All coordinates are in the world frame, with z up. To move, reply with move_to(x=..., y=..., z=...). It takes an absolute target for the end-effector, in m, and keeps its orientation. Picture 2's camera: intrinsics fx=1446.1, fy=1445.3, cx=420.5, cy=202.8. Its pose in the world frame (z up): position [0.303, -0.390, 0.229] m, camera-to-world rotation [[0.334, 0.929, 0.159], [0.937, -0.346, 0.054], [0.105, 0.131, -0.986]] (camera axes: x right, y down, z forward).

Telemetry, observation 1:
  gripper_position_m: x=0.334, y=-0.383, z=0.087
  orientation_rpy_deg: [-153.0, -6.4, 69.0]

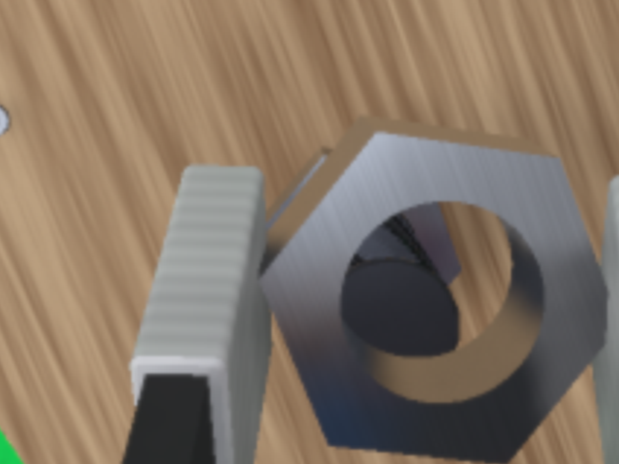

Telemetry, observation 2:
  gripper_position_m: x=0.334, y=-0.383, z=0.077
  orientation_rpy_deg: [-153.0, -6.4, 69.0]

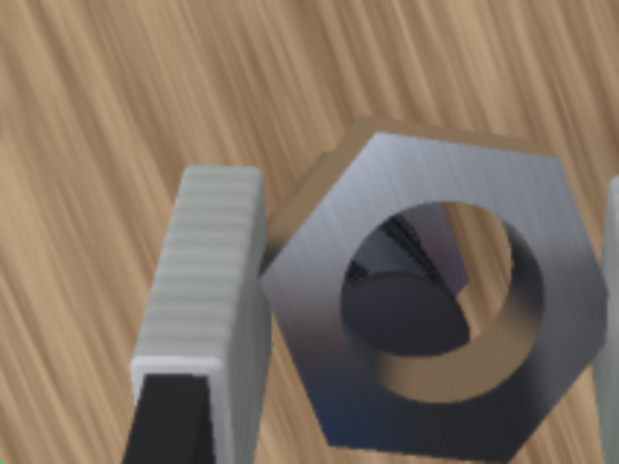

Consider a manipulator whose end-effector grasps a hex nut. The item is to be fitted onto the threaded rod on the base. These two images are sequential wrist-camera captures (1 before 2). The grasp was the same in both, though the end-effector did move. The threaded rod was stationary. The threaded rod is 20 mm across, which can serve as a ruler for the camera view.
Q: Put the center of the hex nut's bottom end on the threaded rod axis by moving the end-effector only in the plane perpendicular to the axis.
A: move_to(x=0.347, y=-0.389, z=0.077)
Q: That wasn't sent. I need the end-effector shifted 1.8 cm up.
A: move_to(x=0.334, y=-0.383, z=0.095)
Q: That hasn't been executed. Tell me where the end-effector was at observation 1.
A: x=0.334, y=-0.383, z=0.087
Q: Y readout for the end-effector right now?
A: -0.383 m
